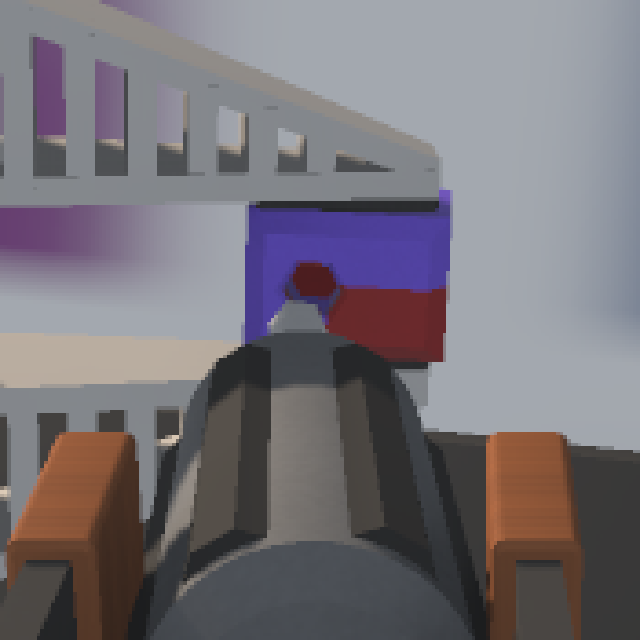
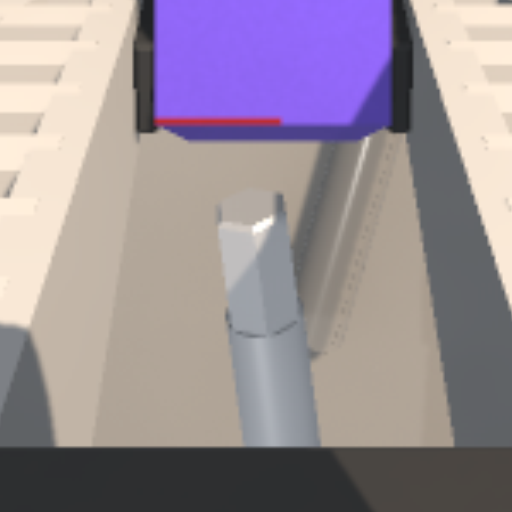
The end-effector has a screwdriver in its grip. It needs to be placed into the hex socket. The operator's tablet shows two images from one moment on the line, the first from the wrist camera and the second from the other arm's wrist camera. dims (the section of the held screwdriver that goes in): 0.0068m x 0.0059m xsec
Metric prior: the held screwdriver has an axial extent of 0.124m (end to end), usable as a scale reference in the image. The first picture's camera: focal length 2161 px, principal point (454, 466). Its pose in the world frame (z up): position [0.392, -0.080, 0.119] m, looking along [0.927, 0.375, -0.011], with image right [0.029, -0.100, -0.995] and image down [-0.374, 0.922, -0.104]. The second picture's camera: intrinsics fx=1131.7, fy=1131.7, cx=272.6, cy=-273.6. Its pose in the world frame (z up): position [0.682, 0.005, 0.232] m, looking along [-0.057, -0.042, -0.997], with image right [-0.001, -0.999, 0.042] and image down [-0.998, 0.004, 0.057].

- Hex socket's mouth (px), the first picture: (312, 292)
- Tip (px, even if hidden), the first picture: (298, 325)
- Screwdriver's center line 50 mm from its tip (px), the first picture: (301, 431)
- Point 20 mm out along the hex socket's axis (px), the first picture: (301, 346)
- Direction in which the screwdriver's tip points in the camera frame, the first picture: [-0.08, -0.27, 0.96]
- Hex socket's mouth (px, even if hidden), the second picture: (269, 110)
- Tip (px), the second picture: (250, 206)
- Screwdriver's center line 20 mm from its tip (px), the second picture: (277, 412)
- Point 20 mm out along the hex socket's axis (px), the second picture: (269, 329)
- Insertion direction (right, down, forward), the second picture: [0.00, -1.00, -0.09]
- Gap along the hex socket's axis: 8.1 mm
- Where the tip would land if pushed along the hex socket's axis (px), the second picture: (250, 116)
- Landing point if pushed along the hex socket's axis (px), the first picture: (302, 304)
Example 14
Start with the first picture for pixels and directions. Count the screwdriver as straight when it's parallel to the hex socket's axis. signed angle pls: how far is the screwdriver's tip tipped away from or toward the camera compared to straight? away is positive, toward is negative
+7°
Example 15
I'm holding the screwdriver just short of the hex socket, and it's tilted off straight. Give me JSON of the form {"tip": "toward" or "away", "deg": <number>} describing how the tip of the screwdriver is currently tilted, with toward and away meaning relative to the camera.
{"tip": "away", "deg": 7}
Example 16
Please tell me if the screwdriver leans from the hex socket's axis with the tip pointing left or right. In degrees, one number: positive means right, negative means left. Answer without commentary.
-3
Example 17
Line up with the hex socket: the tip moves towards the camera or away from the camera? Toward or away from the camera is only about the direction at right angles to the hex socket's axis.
Towards
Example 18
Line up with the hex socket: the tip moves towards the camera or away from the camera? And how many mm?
Towards, 1.8 mm
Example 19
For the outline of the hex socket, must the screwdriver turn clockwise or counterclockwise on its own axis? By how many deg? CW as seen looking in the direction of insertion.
Counterclockwise, 5 degrees
